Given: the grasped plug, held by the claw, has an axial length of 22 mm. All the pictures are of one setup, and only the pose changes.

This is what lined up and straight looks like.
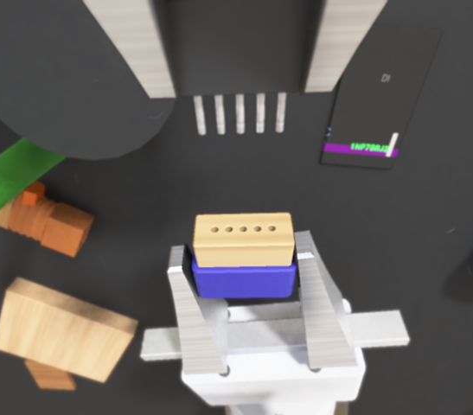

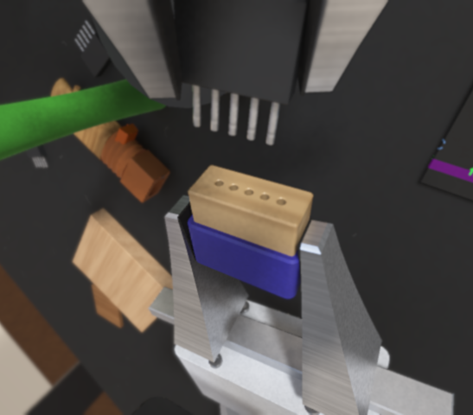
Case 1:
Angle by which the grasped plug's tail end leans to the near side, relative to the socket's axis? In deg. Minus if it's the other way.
-1.8

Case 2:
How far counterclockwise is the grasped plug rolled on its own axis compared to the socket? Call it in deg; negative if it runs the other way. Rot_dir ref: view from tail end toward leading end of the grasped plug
6.3

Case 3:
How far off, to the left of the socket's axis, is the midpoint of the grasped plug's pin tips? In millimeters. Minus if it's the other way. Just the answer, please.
3

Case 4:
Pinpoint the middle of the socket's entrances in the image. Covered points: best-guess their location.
(249, 191)

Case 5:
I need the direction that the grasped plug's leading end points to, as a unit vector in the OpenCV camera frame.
[-0.05, 0.73, 0.68]

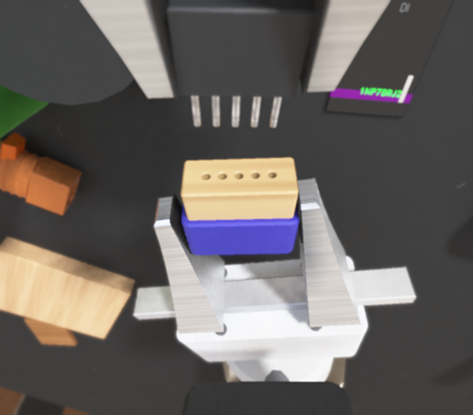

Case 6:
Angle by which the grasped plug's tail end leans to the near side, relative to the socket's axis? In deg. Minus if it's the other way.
5.7

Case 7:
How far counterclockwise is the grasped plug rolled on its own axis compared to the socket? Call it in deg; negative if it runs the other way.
0.0

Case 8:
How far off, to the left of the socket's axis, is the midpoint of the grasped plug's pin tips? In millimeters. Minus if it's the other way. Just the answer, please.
0

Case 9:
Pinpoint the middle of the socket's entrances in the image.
(238, 175)

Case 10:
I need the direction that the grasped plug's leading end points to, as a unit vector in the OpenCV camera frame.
[-0.02, 0.50, 0.86]

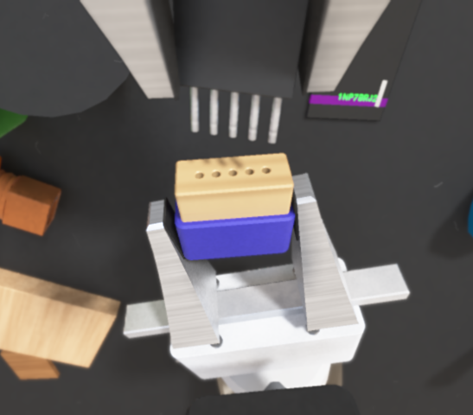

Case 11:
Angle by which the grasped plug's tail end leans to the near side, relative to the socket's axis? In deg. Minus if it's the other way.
-13.9

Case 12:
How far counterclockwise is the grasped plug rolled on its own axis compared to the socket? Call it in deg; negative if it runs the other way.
-17.3

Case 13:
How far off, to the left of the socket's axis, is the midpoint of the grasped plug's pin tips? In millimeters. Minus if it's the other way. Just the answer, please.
0

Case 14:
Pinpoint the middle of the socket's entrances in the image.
(232, 172)

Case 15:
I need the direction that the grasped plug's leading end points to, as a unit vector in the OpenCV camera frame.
[-0.05, 0.80, 0.60]

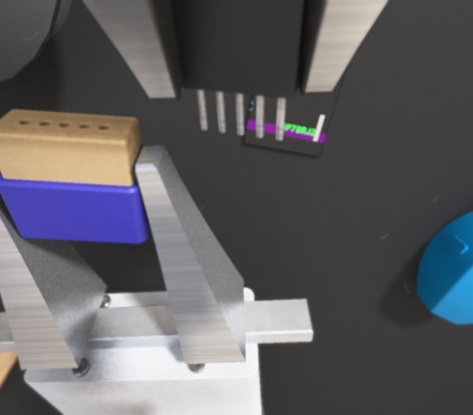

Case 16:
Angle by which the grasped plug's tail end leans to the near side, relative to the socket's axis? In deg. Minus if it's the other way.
1.6

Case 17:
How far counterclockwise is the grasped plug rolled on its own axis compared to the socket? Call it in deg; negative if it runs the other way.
-18.0

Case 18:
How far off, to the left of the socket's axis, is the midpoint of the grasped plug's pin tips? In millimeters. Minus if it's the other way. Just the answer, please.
-31

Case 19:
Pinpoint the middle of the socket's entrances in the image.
(65, 124)

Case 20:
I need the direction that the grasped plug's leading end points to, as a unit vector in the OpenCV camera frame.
[0.05, 0.73, 0.68]

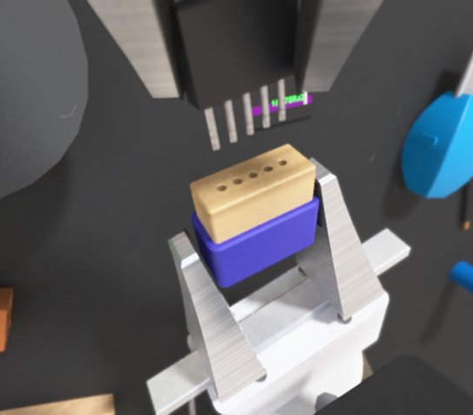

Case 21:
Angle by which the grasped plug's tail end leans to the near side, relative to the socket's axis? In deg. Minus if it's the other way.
-2.4

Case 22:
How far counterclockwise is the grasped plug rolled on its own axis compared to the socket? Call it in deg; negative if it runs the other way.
2.8

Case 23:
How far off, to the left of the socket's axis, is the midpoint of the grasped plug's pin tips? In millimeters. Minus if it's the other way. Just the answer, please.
0

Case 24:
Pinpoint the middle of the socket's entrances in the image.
(252, 174)

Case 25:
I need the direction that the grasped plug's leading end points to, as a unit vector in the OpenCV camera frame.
[0.15, 0.73, 0.67]

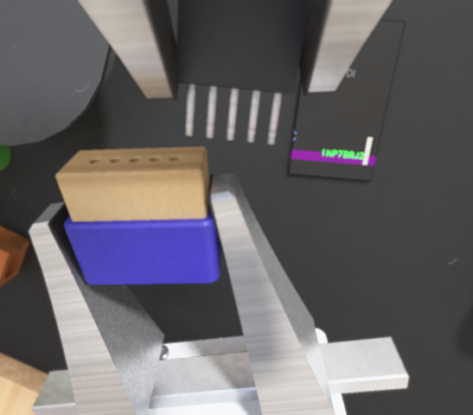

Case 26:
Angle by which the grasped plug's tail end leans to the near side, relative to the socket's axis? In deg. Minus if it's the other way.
-9.0

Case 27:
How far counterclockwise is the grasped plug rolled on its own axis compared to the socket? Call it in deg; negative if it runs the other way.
-0.7

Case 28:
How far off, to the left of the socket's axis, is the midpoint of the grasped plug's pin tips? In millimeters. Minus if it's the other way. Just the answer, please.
-17

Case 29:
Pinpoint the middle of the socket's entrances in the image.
(134, 159)

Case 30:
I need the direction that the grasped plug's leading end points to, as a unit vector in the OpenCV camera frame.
[-0.10, 0.92, 0.38]

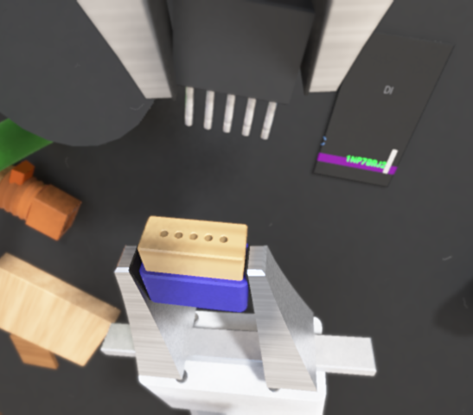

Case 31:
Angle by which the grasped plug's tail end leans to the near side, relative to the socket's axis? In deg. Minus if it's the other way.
2.3

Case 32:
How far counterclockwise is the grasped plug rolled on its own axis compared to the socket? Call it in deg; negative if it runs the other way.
0.0

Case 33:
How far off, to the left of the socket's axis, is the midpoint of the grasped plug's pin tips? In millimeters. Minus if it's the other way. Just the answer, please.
-8

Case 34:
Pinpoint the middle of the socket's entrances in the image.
(193, 235)

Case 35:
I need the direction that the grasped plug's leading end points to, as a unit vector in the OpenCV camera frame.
[-0.12, 0.65, 0.75]
